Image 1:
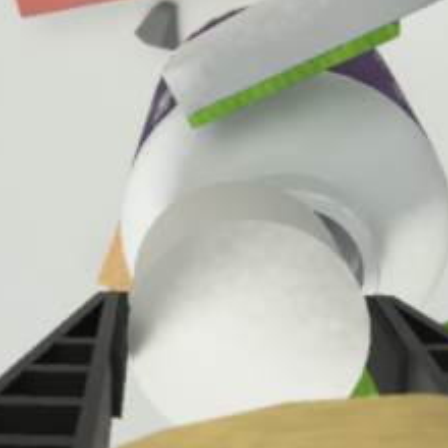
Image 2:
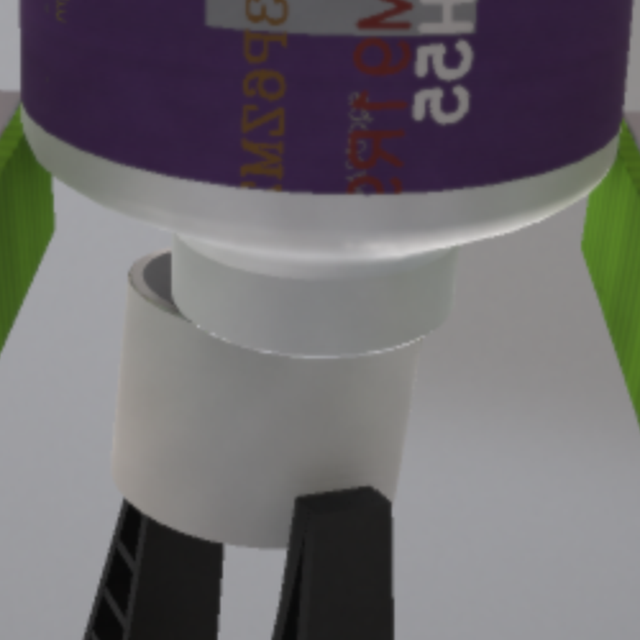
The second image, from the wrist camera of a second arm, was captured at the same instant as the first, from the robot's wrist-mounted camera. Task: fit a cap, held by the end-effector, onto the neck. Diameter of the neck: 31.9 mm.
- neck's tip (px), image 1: [287, 276]
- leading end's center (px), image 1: [236, 280]
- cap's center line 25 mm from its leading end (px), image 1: [247, 333]
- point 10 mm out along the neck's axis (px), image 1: [289, 301]
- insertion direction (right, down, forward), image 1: [0.13, -0.36, 0.93]
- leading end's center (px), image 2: [278, 285]
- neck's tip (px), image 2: [312, 294]
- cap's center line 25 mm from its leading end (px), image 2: [254, 468]
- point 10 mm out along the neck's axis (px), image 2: [308, 371]
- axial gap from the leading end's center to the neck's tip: 0.0026 m
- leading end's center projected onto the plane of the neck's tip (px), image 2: [279, 265]
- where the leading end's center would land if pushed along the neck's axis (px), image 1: [236, 274]

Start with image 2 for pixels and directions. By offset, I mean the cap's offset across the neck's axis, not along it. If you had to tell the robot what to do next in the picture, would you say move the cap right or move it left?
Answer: I'd say move it right.

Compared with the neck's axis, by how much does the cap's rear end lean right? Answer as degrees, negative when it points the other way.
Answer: -4

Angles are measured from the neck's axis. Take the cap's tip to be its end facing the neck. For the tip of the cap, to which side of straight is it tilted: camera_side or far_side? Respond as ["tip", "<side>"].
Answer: ["tip", "far_side"]

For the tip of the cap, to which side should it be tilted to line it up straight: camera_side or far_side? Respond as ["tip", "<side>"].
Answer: ["tip", "camera_side"]

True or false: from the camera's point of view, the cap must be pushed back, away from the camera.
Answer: False

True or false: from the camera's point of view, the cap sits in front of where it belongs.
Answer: False

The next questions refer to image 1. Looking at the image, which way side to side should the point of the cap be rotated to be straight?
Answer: Right

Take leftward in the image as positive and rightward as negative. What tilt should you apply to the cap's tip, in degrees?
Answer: -4°
